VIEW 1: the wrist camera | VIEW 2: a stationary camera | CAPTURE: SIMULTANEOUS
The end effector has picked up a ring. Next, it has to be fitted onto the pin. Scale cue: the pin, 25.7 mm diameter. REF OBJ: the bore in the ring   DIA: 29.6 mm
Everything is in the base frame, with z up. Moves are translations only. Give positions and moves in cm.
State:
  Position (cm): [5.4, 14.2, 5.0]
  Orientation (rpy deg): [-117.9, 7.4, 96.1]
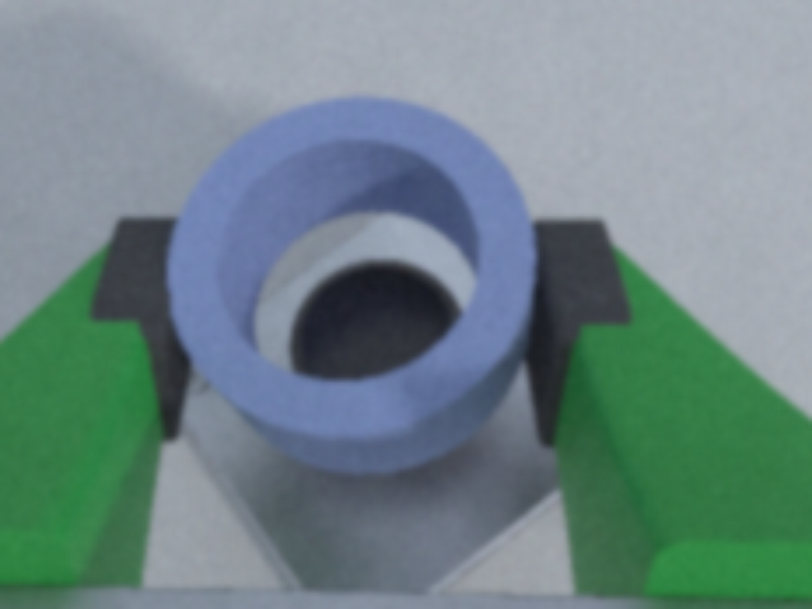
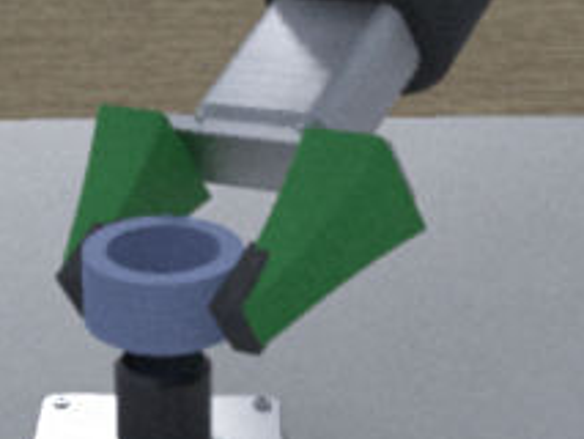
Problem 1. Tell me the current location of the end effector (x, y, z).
[5.4, 14.2, 5.0]
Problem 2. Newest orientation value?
[-117.9, 7.4, 96.1]
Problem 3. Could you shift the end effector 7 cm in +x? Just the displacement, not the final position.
[7.0, 0.0, 0.0]
